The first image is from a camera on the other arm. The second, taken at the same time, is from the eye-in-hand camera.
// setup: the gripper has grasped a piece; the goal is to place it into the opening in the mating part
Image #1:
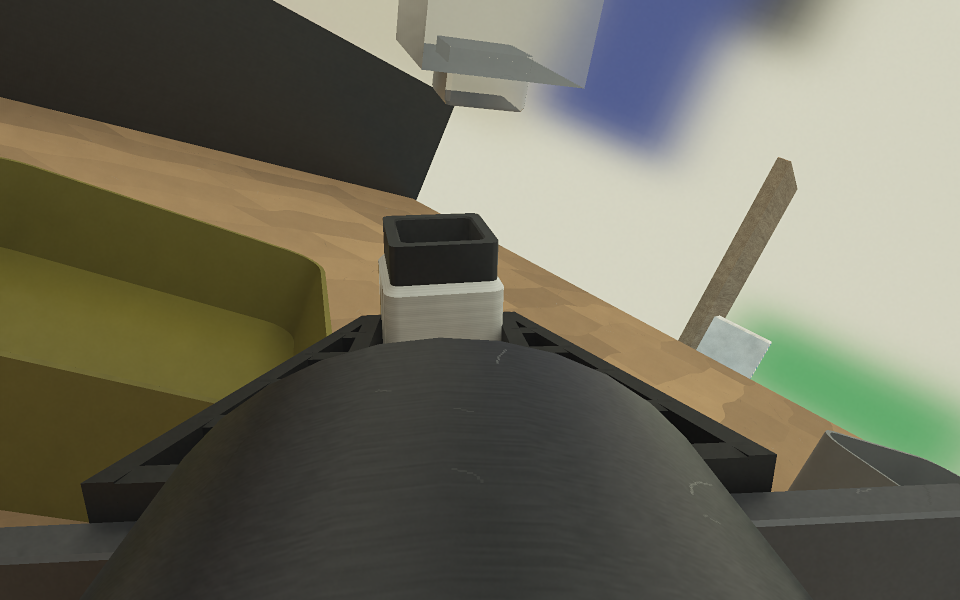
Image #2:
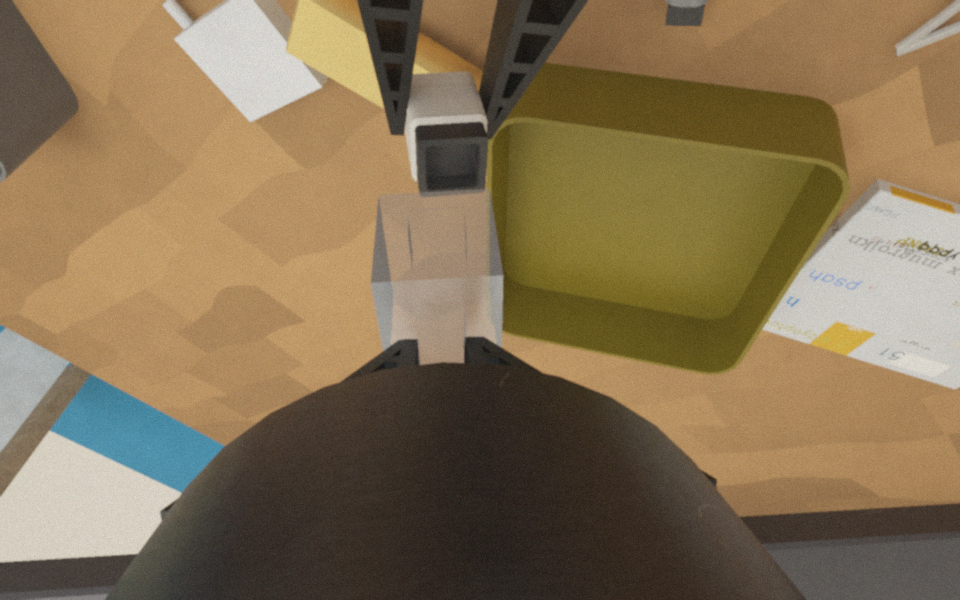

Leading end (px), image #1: [476, 100]
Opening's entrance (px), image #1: [437, 228]
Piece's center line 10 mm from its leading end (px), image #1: [483, 49]
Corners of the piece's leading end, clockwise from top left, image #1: [432, 88], [501, 95], [522, 112], [446, 105]
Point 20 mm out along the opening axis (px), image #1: [437, 136]
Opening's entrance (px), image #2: [452, 168]
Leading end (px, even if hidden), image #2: [437, 229]
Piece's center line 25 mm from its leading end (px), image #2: [439, 284]
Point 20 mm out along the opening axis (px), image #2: [462, 207]
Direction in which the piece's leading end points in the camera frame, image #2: [-0.07, -0.68, 0.73]
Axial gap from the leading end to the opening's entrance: 27.0 mm
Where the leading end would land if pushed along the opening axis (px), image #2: [427, 174]
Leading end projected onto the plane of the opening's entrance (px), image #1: [473, 224]
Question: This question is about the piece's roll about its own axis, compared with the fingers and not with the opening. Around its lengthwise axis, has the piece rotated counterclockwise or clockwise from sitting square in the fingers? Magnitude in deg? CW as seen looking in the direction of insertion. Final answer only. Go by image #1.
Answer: 2° counterclockwise
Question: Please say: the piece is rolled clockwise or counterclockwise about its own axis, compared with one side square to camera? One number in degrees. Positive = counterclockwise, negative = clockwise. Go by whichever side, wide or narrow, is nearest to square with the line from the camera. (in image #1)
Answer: +15
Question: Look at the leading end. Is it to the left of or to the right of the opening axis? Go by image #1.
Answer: Right
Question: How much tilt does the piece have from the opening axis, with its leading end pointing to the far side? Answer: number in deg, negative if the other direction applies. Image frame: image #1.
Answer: +6
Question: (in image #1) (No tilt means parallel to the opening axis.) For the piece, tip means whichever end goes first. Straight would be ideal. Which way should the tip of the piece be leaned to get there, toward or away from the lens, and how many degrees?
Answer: Toward the lens, 6°
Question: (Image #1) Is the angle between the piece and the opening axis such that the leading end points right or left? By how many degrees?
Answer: 7° left
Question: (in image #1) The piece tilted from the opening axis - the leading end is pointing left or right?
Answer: Left
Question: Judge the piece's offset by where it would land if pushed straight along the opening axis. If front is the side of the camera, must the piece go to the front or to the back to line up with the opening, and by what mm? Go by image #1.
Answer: To the front, 3.5 mm.
